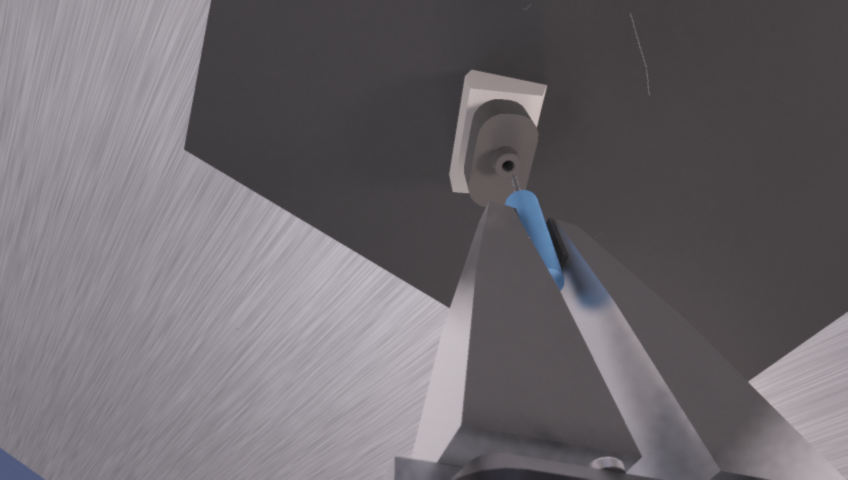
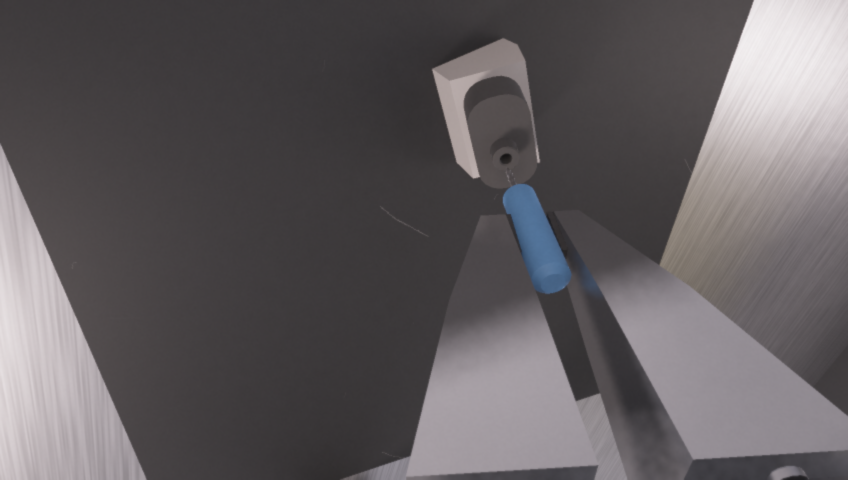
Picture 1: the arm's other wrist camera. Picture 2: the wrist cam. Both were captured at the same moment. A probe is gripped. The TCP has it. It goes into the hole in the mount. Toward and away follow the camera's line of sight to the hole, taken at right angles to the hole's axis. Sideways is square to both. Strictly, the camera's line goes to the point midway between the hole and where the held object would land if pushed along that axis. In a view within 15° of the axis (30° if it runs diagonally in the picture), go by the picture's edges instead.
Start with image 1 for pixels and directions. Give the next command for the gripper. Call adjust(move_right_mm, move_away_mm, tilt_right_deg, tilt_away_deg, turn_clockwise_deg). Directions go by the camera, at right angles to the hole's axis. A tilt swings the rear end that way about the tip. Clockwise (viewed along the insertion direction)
adjust(-0.5, -0.5, 4, -1, 0)
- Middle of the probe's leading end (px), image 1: (512, 173)
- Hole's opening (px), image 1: (508, 166)
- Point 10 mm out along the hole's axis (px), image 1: (513, 179)
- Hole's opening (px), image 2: (506, 159)
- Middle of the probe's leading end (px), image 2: (506, 167)
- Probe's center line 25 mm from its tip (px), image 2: (522, 206)
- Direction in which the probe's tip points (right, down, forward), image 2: [-0.07, -0.60, 0.80]
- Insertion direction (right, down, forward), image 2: [-0.04, -0.64, 0.77]
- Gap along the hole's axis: 5.5 mm
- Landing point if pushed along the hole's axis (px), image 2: (504, 159)
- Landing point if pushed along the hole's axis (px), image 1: (509, 167)
